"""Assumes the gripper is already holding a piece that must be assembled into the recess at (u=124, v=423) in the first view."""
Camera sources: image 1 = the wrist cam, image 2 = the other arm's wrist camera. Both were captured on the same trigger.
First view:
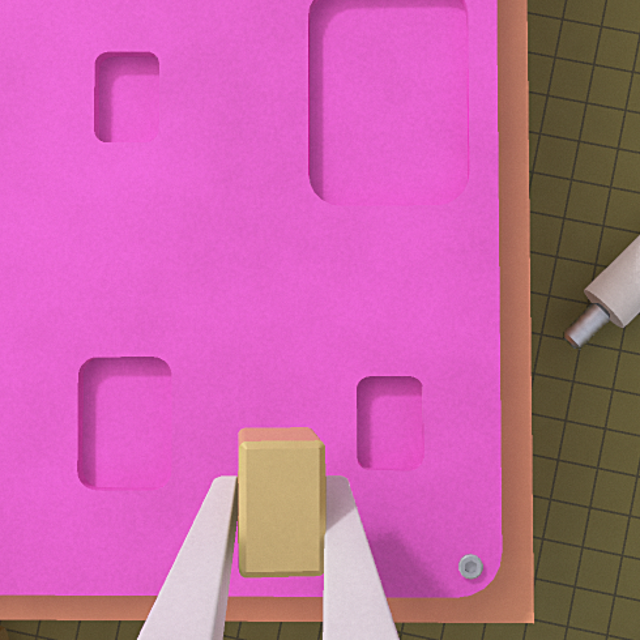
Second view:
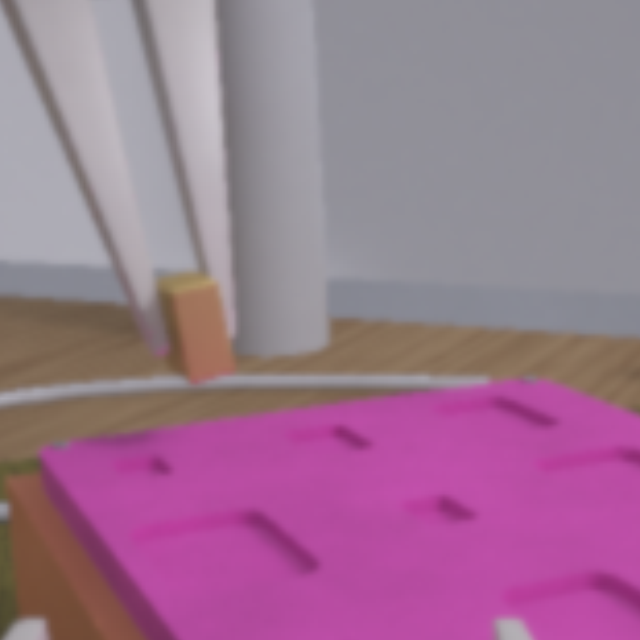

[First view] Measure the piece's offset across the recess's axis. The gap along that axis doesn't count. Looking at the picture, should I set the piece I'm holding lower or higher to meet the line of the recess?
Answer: higher
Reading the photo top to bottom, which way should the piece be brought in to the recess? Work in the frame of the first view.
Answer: Toward the top
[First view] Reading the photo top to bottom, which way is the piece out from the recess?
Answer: Toward the bottom
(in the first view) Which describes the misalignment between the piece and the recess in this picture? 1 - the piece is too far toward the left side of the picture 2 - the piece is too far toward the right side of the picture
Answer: 2
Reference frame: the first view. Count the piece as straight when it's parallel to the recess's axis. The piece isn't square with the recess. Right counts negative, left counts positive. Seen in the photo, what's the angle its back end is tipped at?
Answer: -8°
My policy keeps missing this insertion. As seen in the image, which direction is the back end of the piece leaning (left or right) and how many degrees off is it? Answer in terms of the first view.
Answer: Right, 8 degrees
